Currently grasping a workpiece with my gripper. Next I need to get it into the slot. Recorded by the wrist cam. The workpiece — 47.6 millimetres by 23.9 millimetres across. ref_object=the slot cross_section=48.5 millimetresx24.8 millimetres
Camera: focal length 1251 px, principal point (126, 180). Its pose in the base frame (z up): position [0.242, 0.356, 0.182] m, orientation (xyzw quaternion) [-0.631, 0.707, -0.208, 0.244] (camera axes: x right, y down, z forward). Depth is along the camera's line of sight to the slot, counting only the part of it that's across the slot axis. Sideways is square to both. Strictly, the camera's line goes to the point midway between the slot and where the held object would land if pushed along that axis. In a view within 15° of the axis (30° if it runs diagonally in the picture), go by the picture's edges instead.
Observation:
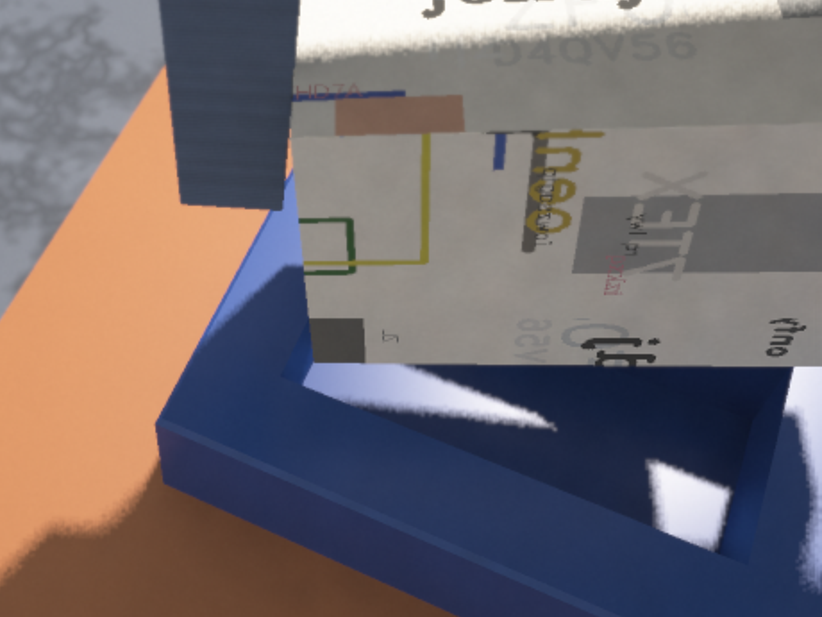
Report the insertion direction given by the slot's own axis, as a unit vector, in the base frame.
[0.00, 0.00, -1.00]
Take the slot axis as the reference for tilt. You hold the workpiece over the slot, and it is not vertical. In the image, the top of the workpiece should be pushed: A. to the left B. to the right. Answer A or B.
B
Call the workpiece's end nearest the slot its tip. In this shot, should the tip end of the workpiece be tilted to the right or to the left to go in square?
It should be tilted to the left.
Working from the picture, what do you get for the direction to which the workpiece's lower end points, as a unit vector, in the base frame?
[-0.07, -0.08, -0.99]
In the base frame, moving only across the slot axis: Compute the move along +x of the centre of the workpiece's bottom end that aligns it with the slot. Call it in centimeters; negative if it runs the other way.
-0.52
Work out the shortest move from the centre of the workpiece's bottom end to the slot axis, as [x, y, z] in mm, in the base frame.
[-5.2, 1.0, 0.0]
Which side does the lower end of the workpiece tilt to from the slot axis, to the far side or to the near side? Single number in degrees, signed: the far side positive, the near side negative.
-1
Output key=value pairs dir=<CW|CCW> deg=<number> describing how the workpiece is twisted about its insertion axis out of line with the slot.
dir=CCW deg=21
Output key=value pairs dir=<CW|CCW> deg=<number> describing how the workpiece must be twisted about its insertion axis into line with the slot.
dir=CW deg=21
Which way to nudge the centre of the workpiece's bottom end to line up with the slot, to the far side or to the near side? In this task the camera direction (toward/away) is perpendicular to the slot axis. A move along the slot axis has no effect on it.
near side
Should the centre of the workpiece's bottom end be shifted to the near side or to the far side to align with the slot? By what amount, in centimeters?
near side, 0.50 cm
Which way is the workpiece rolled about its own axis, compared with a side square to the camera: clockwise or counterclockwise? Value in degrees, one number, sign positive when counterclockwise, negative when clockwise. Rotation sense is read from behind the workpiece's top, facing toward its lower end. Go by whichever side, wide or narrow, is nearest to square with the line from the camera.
11
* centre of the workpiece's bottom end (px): (550, 265)
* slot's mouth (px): (534, 367)
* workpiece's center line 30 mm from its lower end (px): (579, 54)
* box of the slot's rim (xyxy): [280, 207, 796, 565]
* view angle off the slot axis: 31 degrees
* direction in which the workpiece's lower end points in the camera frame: [0.17, 0.65, 0.74]
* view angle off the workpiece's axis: 37 degrees
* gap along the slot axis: 1.19 cm
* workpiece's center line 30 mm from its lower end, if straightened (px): (617, 68)
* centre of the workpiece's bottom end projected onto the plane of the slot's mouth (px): (530, 324)
